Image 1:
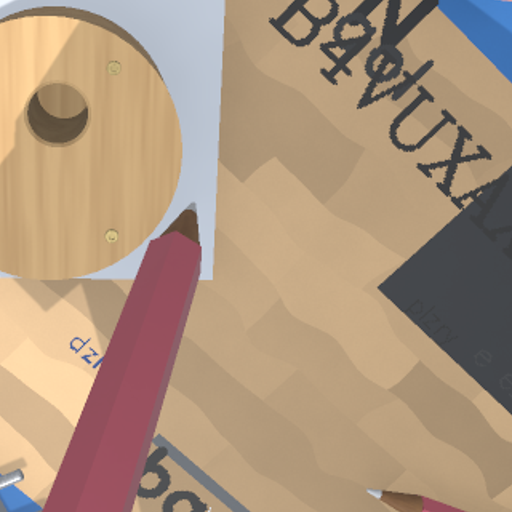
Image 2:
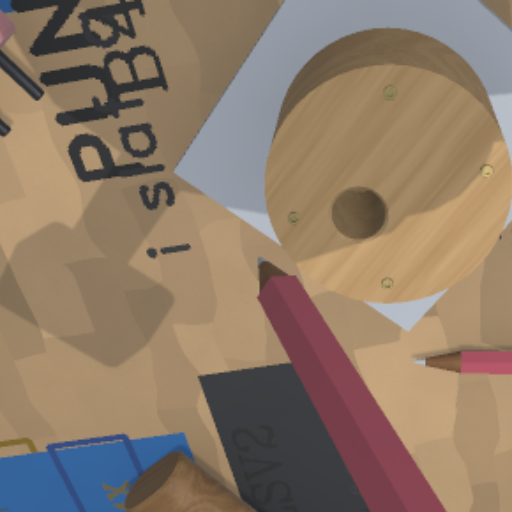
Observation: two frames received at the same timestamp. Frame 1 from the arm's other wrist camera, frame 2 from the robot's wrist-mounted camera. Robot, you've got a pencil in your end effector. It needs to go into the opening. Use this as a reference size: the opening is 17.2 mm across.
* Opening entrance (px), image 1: x=57, y=114
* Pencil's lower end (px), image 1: x=193, y=204
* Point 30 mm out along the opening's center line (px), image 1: x=51, y=135
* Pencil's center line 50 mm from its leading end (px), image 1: x=140, y=359
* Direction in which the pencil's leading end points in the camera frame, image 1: [0.28, -0.47, 0.84]
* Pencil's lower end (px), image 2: x=260, y=258
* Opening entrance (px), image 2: x=358, y=215
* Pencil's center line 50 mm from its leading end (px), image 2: x=323, y=367
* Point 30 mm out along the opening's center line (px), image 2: x=357, y=258
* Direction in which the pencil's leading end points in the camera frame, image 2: [-0.34, -0.55, 0.76]
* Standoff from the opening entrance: 75 mm
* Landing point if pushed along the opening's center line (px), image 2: x=285, y=144
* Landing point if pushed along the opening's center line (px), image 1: x=167, y=130
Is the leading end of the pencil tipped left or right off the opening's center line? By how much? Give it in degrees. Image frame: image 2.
Left, 19 deg
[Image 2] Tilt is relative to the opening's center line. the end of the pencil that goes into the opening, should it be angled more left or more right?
right
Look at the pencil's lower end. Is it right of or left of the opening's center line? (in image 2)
Left
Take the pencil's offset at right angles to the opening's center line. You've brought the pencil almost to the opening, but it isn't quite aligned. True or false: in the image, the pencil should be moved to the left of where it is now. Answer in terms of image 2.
False
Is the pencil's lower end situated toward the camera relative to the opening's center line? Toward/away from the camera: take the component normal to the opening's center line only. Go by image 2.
Yes
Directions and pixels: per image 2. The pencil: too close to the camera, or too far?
Too close
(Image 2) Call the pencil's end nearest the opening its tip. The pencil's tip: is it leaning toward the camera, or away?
away
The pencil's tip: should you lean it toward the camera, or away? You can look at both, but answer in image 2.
toward
